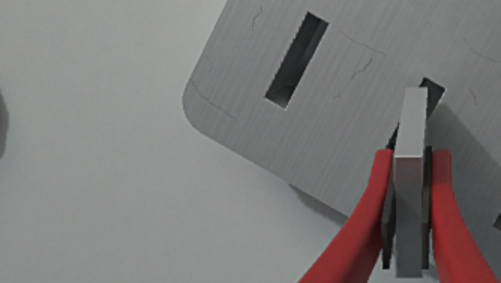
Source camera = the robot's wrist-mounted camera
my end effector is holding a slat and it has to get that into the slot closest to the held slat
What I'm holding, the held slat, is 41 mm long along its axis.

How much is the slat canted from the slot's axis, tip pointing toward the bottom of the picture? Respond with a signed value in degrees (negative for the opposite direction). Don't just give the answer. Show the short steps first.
Tip at [417, 134]
30 mm back along its center line: [411, 191]
If it were straight, that would be at [390, 178]
The difference has a component of 13.0 px toward the bottom of the picture
At about 6.05 px/mm, that's 13.0 / 6.05 = 2.1 mm
Its tail end leans asin(2.1 / 30) = 4° that way, so its tip points toward the top of the picture
So: -4
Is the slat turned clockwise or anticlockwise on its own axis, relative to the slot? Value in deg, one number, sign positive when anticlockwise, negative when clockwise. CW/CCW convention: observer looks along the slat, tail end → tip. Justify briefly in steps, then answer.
Across its tip, its midline runs from [406, 134] to [428, 134]
Matched to the slot, that would run from [408, 130] to [426, 139]
So it's rolled about 28° anticlockwise
So: 28
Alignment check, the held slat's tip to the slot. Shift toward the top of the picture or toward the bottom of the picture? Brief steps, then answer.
Tip at [417, 134], slot at [411, 126]
Gap along the axis ≈ 2.8 mm
Pushed straight in, it lands at [419, 131]
Its miss has a component of 5.5 px toward the bottom of the picture
Scale that way ≈ 4.87 px/mm
Offset = 5.5 / 4.87 = 1.1 mm
So: Up
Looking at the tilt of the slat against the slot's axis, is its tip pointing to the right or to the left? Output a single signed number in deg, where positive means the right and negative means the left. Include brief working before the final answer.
Tip at [417, 134]
30 mm back along its center line: [411, 191]
If it were straight, that would be at [390, 178]
The difference has a component of 21.2 px to the right
At about 6.19 px/mm, that's 21.2 / 6.19 = 3.4 mm
Its tail end leans asin(3.4 / 30) = 7° that way, so its tip points to the left
So: -7
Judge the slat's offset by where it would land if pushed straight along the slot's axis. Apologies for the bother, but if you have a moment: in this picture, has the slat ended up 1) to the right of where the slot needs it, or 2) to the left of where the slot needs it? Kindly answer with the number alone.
1
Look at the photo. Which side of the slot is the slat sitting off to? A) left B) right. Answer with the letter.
B
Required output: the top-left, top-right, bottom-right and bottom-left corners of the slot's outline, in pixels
[424, 77], [445, 89], [398, 173], [377, 161]
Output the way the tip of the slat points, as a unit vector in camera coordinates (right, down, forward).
[0.00, -0.22, 0.97]
